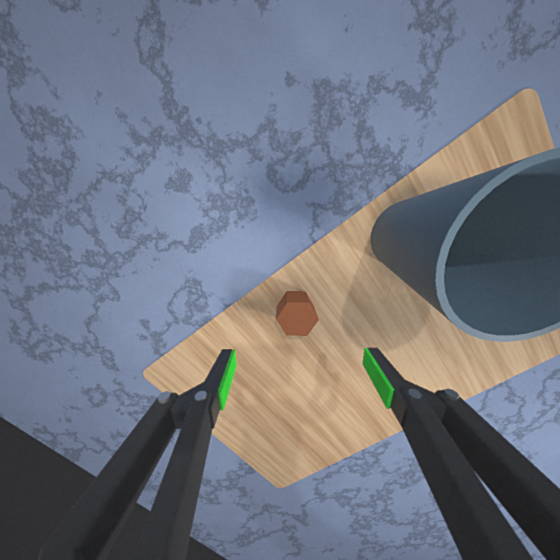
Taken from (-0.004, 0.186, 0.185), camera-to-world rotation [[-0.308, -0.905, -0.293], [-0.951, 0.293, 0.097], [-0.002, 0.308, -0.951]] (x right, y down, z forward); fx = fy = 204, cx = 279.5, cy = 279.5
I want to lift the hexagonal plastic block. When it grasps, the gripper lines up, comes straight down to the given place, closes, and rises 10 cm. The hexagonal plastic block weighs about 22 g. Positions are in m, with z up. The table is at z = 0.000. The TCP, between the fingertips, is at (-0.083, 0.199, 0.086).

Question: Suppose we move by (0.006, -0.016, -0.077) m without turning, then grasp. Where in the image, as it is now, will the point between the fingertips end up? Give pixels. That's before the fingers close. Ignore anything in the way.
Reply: (307, 292)

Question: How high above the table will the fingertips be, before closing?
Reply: 0.009 m

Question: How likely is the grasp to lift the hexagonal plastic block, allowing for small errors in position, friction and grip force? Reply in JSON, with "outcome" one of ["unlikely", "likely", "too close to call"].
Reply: {"outcome": "too close to call"}
